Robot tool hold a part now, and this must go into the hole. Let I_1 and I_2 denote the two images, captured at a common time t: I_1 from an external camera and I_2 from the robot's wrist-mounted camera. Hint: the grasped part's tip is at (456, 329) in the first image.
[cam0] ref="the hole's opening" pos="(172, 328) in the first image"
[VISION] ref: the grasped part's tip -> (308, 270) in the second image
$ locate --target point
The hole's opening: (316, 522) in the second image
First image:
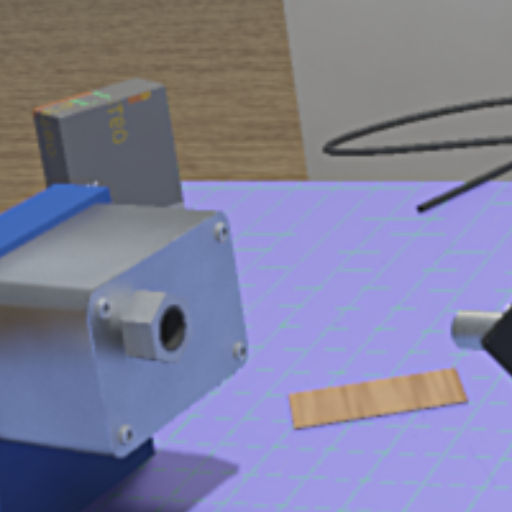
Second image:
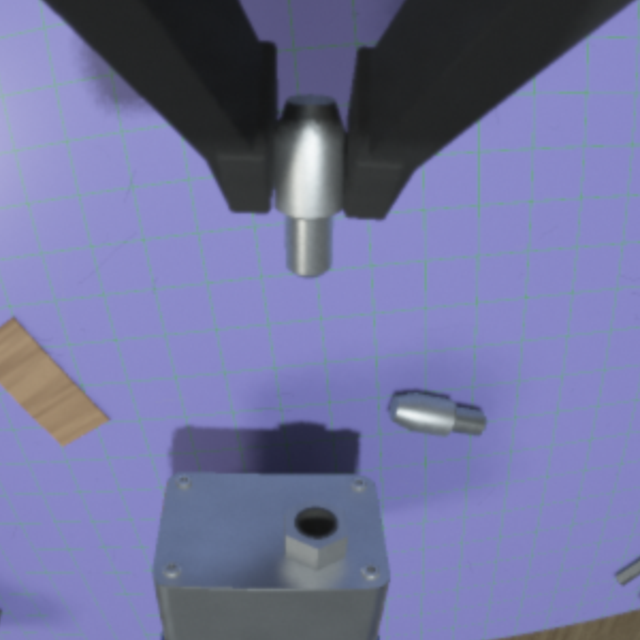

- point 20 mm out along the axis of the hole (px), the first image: (240, 335)
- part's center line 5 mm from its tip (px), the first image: (476, 330)
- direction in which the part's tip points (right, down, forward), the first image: [-0.88, -0.03, 0.47]
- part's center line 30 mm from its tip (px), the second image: (310, 122)
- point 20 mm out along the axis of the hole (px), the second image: (320, 469)
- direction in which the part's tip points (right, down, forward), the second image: [-0.02, 0.85, 0.52]
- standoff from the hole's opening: 76 mm
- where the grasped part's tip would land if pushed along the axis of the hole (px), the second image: (294, 534)
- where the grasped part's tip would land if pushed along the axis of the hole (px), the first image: (183, 303)
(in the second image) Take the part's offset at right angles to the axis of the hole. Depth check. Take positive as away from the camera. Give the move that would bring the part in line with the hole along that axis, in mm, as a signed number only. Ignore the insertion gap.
+5
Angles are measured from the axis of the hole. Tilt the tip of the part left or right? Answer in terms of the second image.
Left
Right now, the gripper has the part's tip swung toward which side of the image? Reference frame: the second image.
Right
